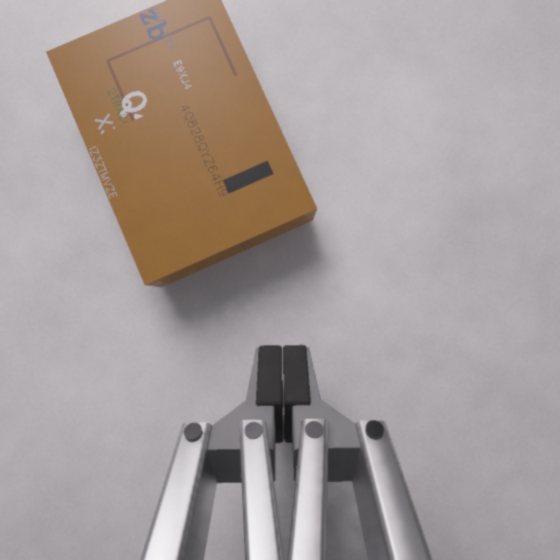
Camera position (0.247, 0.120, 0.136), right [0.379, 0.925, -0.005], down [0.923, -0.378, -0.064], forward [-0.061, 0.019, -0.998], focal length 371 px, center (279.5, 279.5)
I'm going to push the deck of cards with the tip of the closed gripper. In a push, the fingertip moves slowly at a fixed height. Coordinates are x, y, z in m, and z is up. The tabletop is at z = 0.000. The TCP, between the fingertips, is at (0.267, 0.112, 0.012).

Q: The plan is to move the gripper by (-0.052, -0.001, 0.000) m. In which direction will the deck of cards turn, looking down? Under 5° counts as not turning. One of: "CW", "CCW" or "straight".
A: straight
